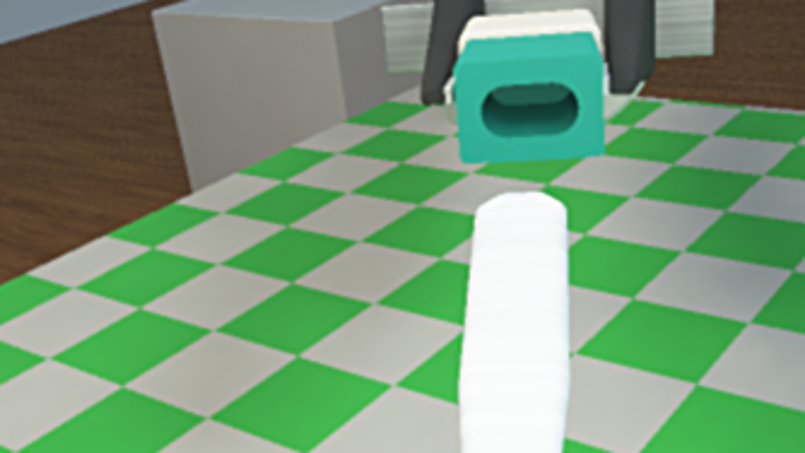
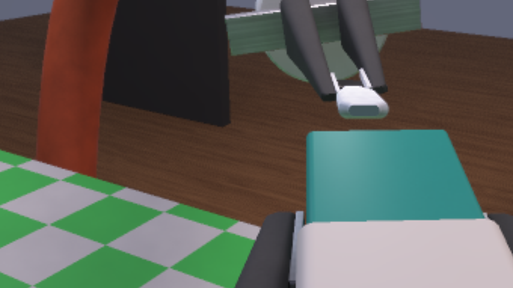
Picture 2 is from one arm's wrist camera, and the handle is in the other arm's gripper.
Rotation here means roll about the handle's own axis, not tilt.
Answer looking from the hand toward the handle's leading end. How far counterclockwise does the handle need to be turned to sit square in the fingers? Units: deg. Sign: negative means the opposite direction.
-8.5
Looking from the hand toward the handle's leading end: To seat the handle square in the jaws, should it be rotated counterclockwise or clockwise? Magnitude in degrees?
8.5° clockwise
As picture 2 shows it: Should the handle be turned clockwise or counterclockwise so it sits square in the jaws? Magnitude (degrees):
8.5° counterclockwise
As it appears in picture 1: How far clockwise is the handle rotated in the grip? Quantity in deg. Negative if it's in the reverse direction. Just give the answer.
-8.5
